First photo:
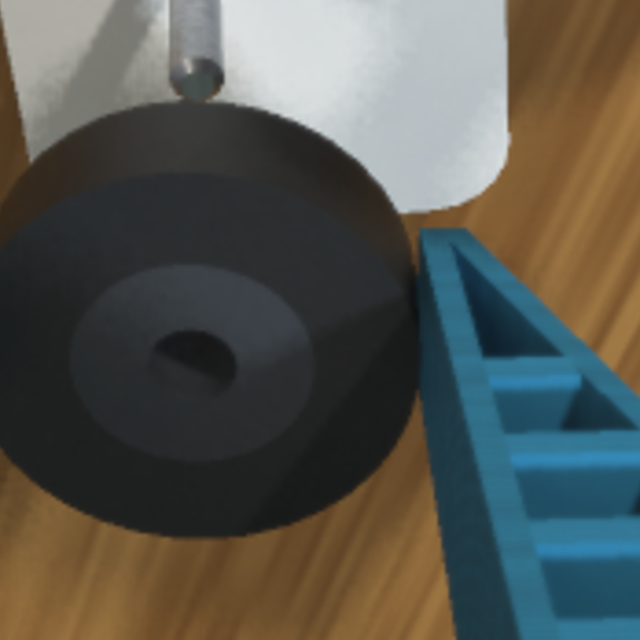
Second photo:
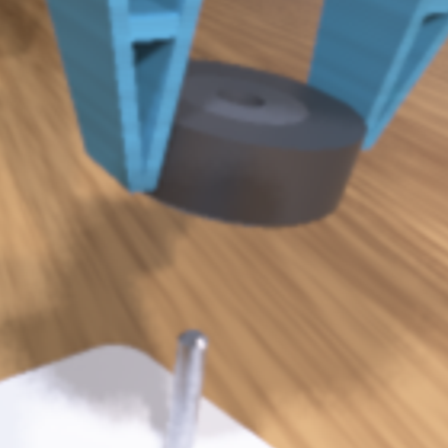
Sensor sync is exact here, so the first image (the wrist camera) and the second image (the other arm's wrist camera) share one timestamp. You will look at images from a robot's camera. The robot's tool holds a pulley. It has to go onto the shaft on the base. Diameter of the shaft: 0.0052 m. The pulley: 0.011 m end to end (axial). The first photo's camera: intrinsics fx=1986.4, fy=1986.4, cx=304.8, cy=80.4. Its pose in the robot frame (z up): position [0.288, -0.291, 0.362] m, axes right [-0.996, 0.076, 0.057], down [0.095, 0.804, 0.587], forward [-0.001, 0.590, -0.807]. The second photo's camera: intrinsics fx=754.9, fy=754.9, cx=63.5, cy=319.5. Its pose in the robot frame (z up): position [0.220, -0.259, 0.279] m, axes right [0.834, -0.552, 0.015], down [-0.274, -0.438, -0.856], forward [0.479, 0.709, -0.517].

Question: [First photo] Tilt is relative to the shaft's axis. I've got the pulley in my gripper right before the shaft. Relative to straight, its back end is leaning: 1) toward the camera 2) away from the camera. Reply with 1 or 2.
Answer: 1
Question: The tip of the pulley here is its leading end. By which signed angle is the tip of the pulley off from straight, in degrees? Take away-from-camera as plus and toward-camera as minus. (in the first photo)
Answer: +7°
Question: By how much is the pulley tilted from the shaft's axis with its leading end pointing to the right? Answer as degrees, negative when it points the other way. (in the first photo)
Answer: 4
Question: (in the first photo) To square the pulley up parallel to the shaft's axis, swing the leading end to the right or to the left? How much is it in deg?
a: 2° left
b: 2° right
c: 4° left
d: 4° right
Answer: c
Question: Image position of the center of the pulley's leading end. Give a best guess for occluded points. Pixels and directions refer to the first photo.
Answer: (201, 281)
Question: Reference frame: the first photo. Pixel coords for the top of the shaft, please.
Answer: (197, 85)
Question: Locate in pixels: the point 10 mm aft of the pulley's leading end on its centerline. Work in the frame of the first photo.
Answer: (193, 356)
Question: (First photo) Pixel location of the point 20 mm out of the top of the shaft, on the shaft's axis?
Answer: (200, 223)
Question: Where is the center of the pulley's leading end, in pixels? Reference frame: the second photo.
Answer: (220, 172)
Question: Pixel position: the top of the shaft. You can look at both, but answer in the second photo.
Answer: (194, 334)
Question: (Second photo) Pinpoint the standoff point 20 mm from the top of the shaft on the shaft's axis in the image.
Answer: (207, 224)
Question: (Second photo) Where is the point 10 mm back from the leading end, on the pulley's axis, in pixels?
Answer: (238, 106)
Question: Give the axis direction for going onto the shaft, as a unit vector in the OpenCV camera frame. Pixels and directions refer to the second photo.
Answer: [-0.02, 0.86, 0.52]
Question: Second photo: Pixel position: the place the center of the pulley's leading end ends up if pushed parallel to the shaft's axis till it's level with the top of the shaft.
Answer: (198, 338)
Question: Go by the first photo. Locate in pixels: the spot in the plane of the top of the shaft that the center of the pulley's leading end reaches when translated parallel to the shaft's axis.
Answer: (197, 73)
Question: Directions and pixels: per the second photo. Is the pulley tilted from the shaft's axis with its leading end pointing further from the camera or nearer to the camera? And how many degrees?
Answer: Further, 2°
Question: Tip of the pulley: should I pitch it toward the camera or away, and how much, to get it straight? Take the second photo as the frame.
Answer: Toward, 2°
